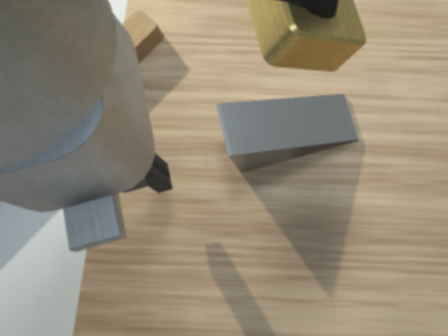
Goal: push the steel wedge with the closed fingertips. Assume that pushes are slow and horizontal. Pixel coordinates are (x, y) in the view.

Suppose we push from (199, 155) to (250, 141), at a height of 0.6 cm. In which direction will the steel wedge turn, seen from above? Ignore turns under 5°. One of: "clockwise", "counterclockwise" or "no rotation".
no rotation
